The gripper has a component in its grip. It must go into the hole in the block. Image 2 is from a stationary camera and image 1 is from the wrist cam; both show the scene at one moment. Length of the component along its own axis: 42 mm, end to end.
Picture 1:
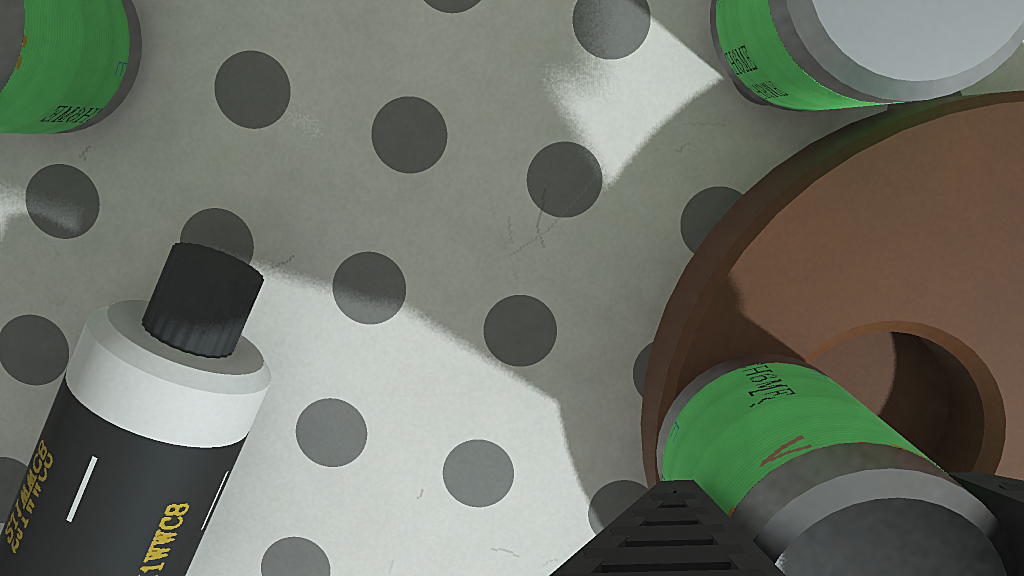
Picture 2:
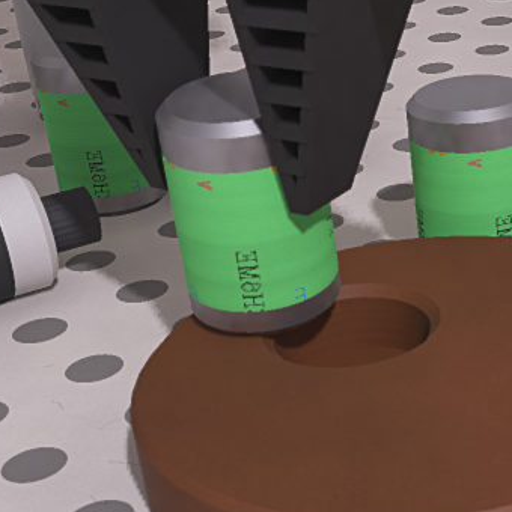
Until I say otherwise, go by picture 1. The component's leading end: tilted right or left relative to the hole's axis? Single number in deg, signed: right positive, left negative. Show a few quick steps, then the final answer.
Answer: Leading end at (753, 446)
30 mm back along its center line: (833, 551)
If it were straight, that would be at (822, 540)
The difference has a component of 12.0 px right
At about 9.22 px/mm, that's 12.0 / 9.22 = 1.3 mm
Its rear end leans asin(1.3 / 30) = 2° that way, so its leading end points left
Answer: -2
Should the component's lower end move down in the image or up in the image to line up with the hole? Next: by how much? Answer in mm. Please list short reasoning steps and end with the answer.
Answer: Leading end at (753, 446), hole at (887, 435)
Gap along the axis ≈ 0.9 mm
Pushed straight in, it lands at (751, 443)
Its miss has a component of 9.1 px down in the image
Scale that way ≈ 6.71 px/mm
Offset = 9.1 / 6.71 = 1.4 mm
Answer: Up, 1.4 mm
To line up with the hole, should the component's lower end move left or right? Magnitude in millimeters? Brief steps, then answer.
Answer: Leading end at (753, 446), hole at (887, 435)
Gap along the axis ≈ 0.9 mm
Pushed straight in, it lands at (751, 443)
Its miss has a component of 134.7 px left
Scale that way ≈ 7.04 px/mm
Offset = 134.7 / 7.04 = 19.1 mm
Answer: Right, 19.1 mm
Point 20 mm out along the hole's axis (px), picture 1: (953, 490)
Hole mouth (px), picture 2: (351, 323)
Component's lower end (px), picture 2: (267, 302)
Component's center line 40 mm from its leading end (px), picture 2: (237, 108)
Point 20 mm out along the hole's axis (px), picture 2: (339, 225)
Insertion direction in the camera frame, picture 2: [0.06, 0.89, 0.45]
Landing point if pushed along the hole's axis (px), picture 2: (268, 306)
